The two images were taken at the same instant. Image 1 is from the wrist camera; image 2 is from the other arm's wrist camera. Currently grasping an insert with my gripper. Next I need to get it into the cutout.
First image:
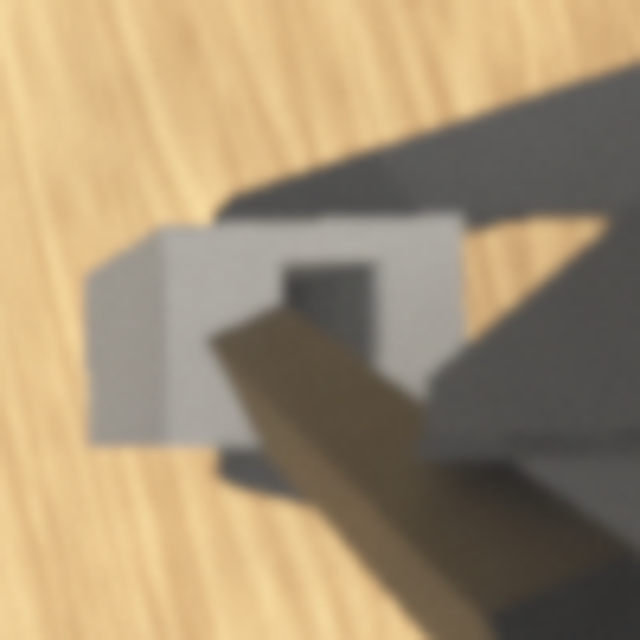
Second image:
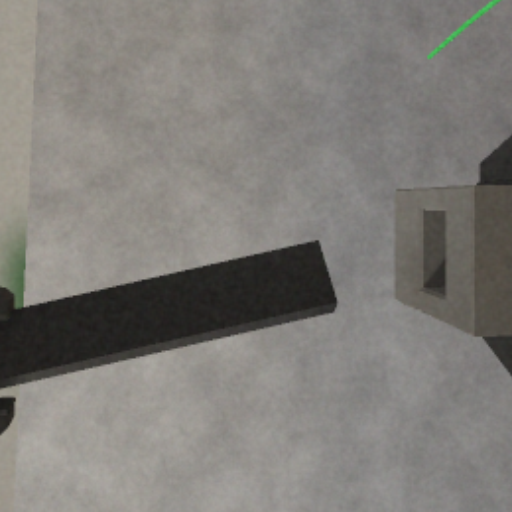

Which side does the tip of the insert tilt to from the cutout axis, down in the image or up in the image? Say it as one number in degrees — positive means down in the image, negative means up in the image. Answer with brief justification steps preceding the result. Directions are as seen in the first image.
Tip at (271, 378)
50 mm back along its center line: (413, 509)
If it were straight, that would be at (479, 342)
The difference has a component of 151.4 px down in the image
At about 14.98 px/mm, that's 151.4 / 14.98 = 10.1 mm
Its back end leans asin(10.1 / 50) = 12° that way, so its tip points up in the image
=> -12
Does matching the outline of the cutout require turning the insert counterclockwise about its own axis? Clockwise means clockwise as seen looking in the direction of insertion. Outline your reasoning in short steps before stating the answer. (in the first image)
Across its tip, its midline runs from (234, 396) to (309, 360)
Matched to the cutout, that would run from (230, 378) to (313, 377)
So it's rolled about 27° counterclockwise
=> No
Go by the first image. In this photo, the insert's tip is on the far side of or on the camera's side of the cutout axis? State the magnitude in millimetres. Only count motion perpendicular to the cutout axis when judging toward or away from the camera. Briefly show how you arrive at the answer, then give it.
The first image: tip at (271, 378), cutout at (330, 327)
The second image: tip at (326, 276), cutout at (431, 251)
Let g be the gap along the axis, d the offset away from the first image's camera, and s the offset downward in the first image
s ≈ 3.7 mm
In the first image it looks -6.1 mm out along the axis: 0.29 g + 0.96 d - 0.03 s = -6.1
In the second image it looks 19.4 mm out along the axis: 0.9 g - 0.43 d - 0.04 s = 19.4
Solving: g = 16.4 mm, d = -11.2 mm
=> 11.2 mm to the camera's side
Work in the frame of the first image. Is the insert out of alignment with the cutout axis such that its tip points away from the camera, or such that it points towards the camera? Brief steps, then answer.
Tip at (271, 378)
50 mm back along its center line: (413, 509)
If it were straight, that would be at (479, 342)
The difference has a component of 92.9 px towards the camera
At about 15.65 px/mm, that's 92.9 / 15.65 = 5.9 mm
Its back end leans asin(5.9 / 50) = 7° that way, so its tip points away from the camera
=> Away
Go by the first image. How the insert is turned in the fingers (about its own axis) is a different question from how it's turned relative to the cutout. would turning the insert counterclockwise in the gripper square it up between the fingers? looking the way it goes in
no
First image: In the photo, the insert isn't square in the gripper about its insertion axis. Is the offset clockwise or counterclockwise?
Counterclockwise
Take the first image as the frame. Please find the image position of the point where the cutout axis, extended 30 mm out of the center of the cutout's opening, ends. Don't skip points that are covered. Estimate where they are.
(437, 301)
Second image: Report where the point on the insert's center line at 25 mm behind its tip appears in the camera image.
(202, 304)
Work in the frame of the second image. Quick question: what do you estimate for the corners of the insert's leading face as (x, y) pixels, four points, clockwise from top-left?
(318, 239), (337, 302), (334, 312), (316, 253)
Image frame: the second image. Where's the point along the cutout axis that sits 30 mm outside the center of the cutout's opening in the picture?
(265, 252)
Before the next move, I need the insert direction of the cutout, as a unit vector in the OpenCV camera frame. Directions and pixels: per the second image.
[1.00, 0.00, 0.09]
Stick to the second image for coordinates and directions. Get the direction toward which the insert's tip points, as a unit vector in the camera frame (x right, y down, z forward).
[0.98, -0.22, 0.01]
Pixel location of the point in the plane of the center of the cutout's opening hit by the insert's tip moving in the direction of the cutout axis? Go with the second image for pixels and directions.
(407, 275)
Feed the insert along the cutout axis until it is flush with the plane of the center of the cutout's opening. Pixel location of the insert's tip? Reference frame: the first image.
(228, 385)
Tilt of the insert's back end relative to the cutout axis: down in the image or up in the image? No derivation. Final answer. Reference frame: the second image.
Down
